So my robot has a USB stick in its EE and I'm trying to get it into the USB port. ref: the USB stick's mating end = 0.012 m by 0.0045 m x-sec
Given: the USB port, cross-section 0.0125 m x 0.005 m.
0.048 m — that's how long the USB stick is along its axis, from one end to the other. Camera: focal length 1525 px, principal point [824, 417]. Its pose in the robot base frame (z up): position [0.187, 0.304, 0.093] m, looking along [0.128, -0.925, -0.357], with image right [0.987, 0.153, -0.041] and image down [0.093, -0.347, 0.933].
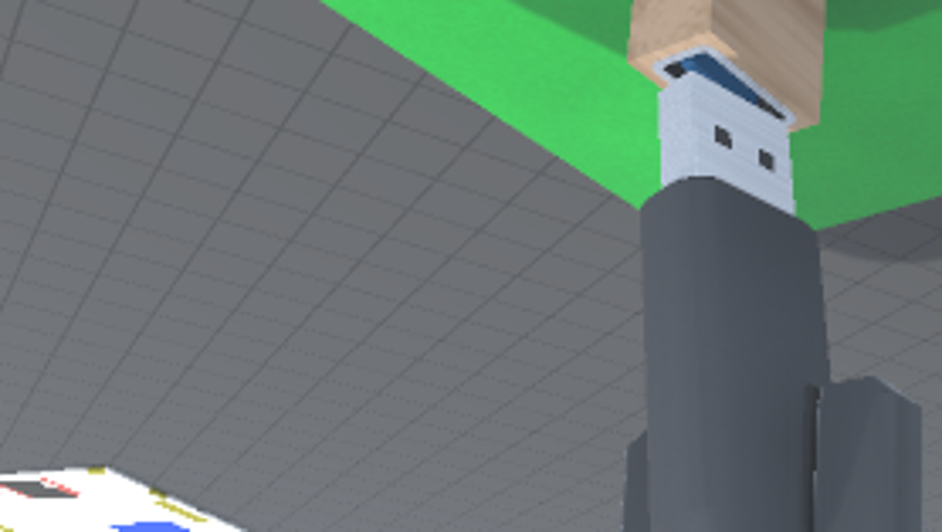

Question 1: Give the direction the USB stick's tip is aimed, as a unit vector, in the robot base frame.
[-0.11, -0.10, -0.99]

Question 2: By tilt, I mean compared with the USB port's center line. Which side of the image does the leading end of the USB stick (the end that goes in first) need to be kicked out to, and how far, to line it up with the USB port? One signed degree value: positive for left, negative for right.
-6°

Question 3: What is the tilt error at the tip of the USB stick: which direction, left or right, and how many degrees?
Left, 6°

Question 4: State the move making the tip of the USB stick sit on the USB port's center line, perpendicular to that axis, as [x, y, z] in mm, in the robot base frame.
[0.1, 0.0, 0.0]

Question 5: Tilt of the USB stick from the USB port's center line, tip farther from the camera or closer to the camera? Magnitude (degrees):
Farther, 5°

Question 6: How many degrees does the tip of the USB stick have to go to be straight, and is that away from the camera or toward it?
5°, toward the camera

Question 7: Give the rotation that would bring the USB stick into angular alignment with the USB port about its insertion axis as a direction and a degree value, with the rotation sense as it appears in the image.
clockwise 10 deg

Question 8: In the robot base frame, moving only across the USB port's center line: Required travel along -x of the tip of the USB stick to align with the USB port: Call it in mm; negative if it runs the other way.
0

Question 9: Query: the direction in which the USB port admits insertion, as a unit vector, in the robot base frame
[0.00, 0.00, -1.00]

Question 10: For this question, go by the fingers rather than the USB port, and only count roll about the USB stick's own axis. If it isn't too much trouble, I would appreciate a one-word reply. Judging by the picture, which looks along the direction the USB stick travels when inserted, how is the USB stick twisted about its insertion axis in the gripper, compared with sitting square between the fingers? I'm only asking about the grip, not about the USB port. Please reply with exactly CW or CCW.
CCW

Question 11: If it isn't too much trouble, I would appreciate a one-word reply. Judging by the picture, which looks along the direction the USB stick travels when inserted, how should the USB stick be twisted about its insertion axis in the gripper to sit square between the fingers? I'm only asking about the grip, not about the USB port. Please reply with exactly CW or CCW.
CW
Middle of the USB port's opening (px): [726, 93]
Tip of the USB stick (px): [723, 107]
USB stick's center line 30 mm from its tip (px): [742, 409]
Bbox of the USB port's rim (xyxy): [660, 50, 788, 133]
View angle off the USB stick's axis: 53°
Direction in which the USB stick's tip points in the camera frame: [-0.08, -0.90, 0.43]
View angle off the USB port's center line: 57°
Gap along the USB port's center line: 1 mm
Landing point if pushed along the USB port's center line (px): [725, 93]
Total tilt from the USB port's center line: 8°
